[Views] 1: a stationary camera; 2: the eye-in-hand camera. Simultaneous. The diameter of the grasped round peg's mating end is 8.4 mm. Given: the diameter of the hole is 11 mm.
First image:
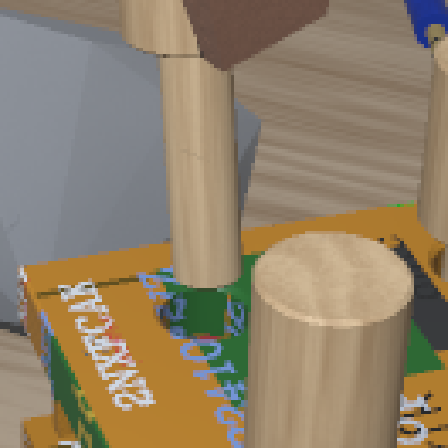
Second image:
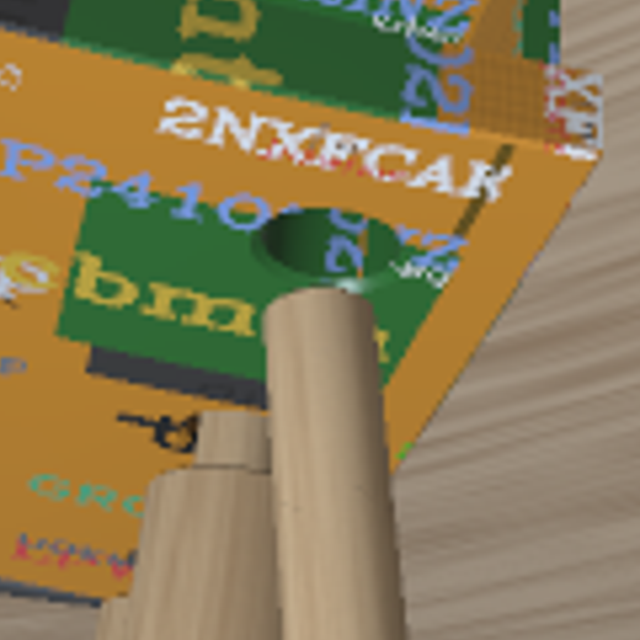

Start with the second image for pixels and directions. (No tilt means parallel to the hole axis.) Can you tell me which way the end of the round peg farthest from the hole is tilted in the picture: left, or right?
Right

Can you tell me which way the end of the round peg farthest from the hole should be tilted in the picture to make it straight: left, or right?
Left

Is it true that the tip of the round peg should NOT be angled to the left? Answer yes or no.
yes
